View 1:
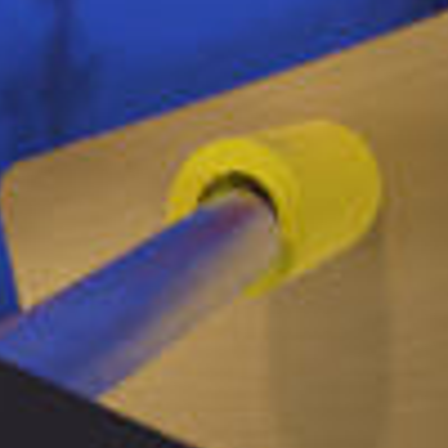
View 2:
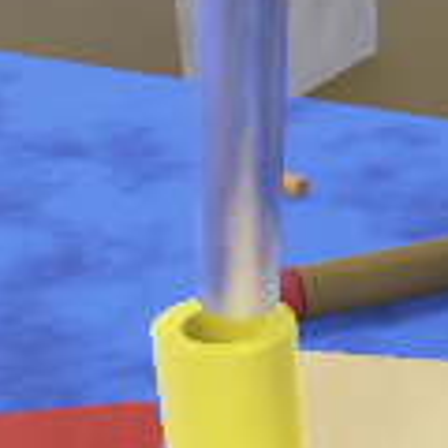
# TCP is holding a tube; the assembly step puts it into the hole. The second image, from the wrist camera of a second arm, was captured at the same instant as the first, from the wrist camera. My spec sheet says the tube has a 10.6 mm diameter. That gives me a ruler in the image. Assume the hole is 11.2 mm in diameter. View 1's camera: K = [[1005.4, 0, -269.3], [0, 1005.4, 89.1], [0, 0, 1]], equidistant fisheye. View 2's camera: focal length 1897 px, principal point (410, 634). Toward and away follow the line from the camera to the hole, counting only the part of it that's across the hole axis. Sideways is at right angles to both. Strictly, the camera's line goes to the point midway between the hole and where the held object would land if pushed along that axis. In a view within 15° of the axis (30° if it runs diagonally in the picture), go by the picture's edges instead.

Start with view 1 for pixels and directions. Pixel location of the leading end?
(239, 234)

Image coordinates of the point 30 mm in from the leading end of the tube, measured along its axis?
(85, 340)

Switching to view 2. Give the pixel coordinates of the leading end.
(237, 297)

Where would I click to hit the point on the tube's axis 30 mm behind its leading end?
(241, 79)

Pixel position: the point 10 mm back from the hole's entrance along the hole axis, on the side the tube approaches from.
(215, 251)

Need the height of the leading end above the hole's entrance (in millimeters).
3 mm

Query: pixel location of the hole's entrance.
(223, 324)

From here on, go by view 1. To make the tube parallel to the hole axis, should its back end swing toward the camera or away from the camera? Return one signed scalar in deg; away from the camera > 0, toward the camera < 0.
-7

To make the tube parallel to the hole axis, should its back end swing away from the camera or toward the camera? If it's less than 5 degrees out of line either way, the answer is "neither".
Toward

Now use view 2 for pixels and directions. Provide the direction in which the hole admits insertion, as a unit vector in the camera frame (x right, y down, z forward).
[0.04, 0.82, 0.57]

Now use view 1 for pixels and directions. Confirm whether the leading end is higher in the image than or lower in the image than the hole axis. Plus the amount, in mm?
Lower, 2 mm

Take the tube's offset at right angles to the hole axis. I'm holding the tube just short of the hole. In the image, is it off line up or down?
down

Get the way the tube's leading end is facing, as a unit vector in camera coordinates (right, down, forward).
[0.82, -0.22, 0.53]

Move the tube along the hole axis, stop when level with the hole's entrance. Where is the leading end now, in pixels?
(250, 230)

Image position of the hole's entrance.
(235, 219)

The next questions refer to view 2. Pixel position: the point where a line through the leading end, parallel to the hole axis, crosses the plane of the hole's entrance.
(239, 320)

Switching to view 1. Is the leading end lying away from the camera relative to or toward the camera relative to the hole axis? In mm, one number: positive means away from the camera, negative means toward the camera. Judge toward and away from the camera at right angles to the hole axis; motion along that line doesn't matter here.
-1

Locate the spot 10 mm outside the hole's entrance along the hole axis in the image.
(197, 233)
